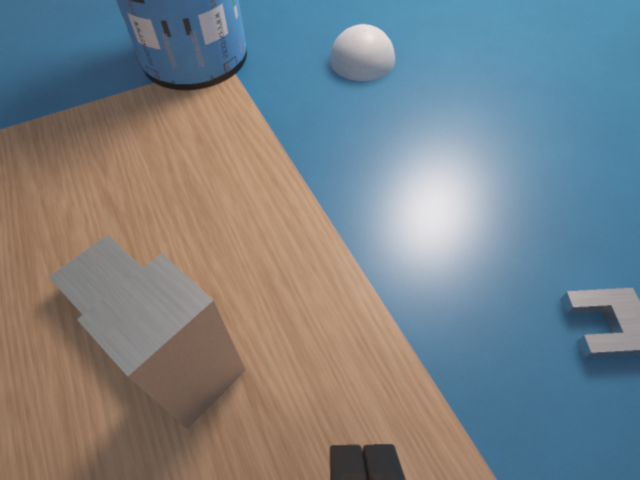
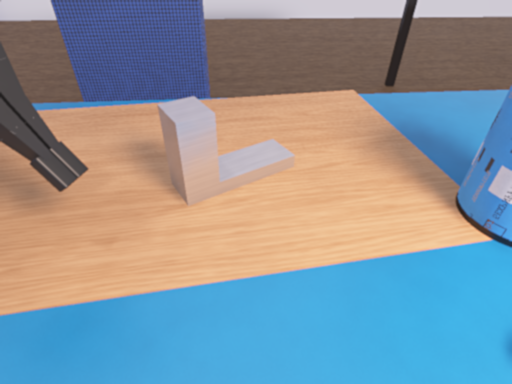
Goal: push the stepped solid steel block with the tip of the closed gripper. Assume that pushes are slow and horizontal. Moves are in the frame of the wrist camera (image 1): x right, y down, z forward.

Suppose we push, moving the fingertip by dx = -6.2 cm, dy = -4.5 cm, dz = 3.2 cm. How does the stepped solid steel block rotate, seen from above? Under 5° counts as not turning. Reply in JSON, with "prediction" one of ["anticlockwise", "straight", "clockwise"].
{"prediction": "anticlockwise"}

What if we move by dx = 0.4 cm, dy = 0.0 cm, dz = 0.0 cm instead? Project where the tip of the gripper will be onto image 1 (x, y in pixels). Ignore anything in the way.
(376, 459)

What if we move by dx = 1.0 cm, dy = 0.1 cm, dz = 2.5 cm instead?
(385, 426)

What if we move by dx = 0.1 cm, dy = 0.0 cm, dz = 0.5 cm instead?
(365, 449)
